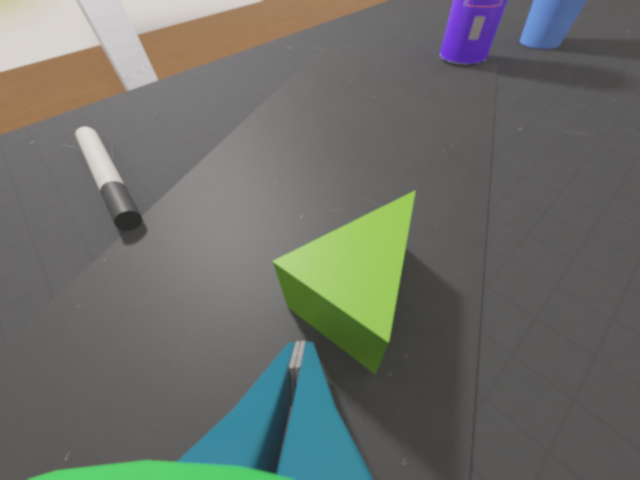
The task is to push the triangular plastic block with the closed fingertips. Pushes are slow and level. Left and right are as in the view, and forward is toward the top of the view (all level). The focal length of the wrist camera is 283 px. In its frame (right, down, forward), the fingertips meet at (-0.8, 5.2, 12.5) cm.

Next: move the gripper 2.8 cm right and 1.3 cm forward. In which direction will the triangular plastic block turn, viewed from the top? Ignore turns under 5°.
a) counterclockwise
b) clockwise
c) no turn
a

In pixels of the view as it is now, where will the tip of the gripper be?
(363, 328)

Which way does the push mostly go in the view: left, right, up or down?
right

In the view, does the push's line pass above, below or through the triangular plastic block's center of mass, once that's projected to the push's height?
Below it

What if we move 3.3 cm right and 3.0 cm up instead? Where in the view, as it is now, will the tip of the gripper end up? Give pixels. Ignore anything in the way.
(384, 331)

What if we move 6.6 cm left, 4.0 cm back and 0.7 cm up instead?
(104, 476)

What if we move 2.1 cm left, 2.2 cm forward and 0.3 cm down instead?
(262, 313)

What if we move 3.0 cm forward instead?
(304, 296)
